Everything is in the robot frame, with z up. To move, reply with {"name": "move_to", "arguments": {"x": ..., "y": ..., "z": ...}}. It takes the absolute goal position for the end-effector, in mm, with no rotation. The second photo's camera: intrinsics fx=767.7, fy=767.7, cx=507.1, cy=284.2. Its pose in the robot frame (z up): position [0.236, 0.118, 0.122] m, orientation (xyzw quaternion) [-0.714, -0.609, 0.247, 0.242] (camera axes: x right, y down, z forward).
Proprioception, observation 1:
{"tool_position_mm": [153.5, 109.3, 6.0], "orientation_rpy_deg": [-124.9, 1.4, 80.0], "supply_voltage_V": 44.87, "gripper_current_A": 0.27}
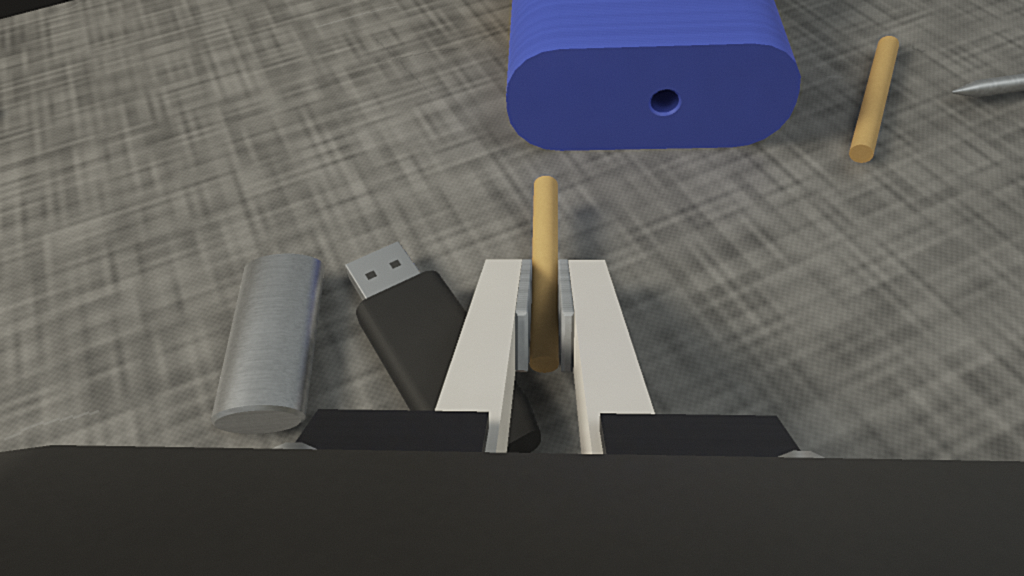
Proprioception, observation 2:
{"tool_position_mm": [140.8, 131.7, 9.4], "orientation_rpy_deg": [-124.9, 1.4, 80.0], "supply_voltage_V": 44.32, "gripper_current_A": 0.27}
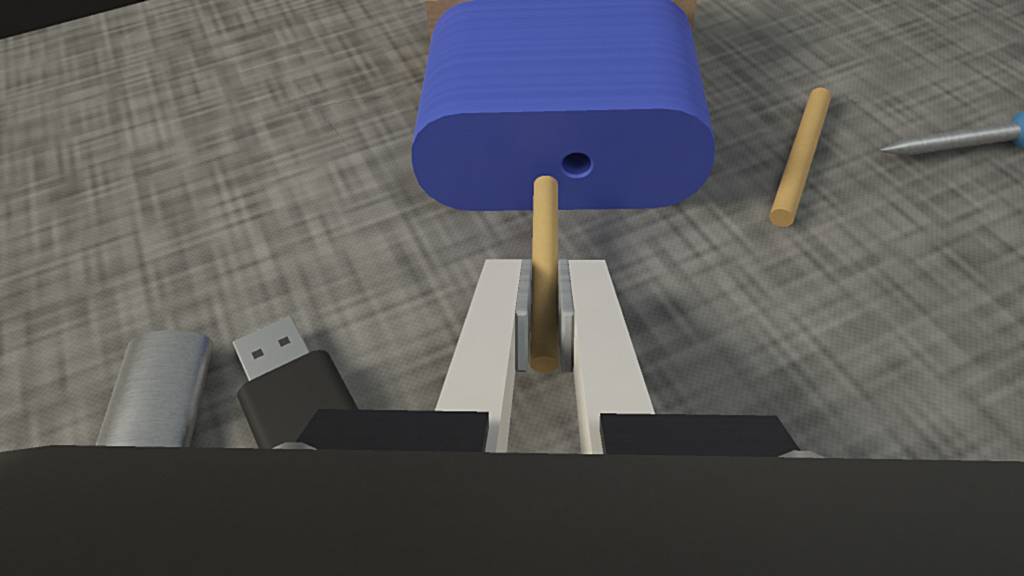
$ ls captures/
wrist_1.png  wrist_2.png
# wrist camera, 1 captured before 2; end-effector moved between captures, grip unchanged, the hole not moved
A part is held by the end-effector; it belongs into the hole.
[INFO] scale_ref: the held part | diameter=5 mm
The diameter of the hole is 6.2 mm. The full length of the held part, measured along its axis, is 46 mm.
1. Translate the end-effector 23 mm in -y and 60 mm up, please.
{"name": "move_to", "arguments": {"x": 140.8, "y": 108.7, "z": 69.4}}

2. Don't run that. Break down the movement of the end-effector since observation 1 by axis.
[-12.7, 22.4, 3.4]

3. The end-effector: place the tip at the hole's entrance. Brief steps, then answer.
Now at [140.8, 131.7, 9.4]
Move by [-2.8, 7.1, 1.8]
x: 140.8 - 2.8 = 138.0
y: 131.7 + 7.1 = 138.8
z: 9.4 + 1.8 = 11.2
So: {"name": "move_to", "arguments": {"x": 138.0, "y": 138.8, "z": 11.2}}
